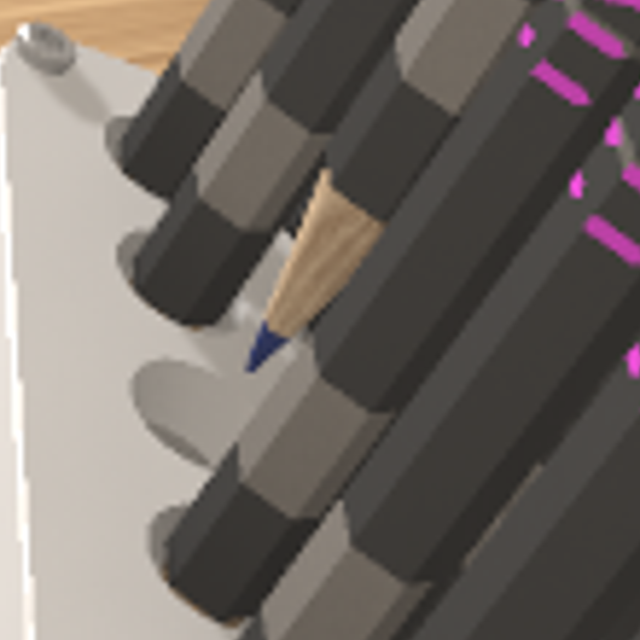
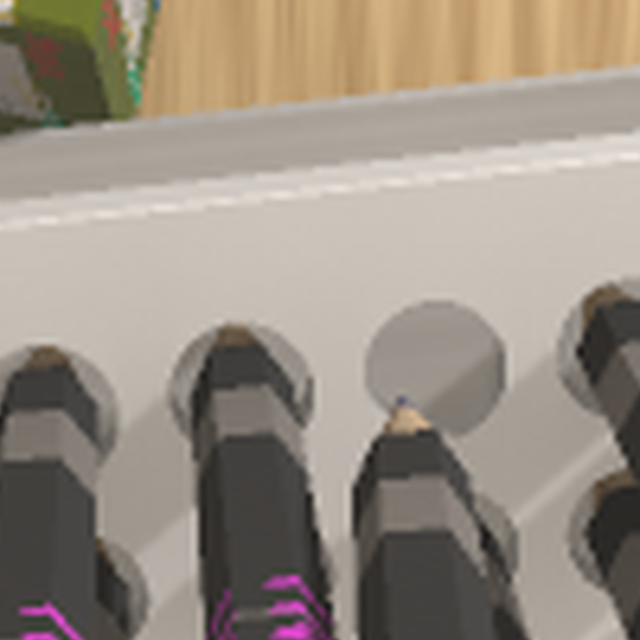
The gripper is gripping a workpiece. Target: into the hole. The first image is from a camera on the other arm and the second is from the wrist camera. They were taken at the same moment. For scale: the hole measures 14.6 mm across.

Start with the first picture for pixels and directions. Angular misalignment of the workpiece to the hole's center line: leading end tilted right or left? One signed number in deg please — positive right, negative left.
0.9

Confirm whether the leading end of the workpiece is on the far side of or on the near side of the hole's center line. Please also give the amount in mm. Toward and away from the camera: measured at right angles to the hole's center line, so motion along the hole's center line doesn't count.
near side, 4.1 mm

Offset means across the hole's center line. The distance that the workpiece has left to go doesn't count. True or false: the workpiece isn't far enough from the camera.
True

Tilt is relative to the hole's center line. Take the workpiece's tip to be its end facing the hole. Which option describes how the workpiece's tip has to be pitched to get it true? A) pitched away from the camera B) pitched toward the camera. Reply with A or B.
B
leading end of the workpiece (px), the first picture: (250, 368)
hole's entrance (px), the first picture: (200, 415)
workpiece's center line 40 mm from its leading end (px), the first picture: (466, 44)
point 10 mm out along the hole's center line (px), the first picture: (253, 338)
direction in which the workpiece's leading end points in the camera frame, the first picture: [-0.49, 0.75, 0.44]
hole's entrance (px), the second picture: (435, 372)
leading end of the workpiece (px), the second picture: (402, 403)
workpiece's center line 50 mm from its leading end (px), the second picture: (421, 588)
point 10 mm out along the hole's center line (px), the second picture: (446, 406)
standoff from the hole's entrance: 9.8 mm
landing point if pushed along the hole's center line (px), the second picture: (393, 370)
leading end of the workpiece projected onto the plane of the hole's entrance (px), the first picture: (198, 444)
